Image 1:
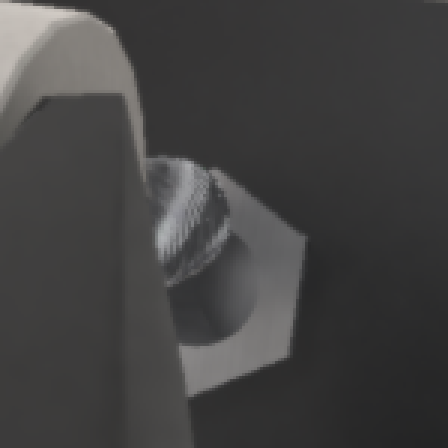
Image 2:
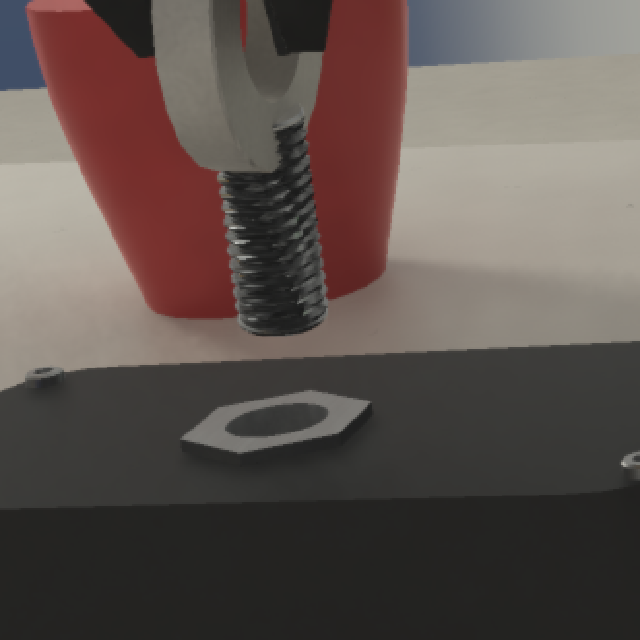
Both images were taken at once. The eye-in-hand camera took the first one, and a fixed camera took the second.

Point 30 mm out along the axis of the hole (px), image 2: (229, 140)
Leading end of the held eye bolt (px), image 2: (283, 318)
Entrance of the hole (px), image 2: (276, 420)
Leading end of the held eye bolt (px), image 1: (171, 216)
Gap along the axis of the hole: 10 mm
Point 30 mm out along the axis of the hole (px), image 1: (43, 274)
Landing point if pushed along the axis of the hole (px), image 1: (210, 224)
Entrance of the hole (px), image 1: (197, 284)
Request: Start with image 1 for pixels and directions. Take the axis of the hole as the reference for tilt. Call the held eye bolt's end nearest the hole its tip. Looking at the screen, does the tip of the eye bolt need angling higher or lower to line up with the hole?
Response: Lower
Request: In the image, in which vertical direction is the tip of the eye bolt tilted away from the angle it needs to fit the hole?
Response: Up
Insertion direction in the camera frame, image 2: [0.13, 0.94, 0.32]
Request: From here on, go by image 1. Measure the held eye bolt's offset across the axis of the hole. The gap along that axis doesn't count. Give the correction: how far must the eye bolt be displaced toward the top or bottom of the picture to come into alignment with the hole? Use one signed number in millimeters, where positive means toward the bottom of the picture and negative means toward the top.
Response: +5 mm
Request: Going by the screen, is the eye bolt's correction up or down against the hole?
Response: The correction is down on the screen.
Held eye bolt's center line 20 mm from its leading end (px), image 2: (260, 141)
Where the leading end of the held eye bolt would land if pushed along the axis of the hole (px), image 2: (297, 404)
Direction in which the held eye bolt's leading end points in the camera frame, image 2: [0.07, 0.87, 0.48]
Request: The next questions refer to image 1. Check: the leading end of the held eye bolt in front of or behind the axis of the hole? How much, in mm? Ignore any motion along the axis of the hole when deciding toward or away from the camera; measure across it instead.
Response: 0 mm
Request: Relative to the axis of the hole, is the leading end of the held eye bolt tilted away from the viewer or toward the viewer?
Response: Away
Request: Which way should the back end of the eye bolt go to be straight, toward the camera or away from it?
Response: Away from the camera, by 6°.
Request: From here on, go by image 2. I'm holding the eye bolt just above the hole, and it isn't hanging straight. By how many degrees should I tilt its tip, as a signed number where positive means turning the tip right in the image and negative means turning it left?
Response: 2°
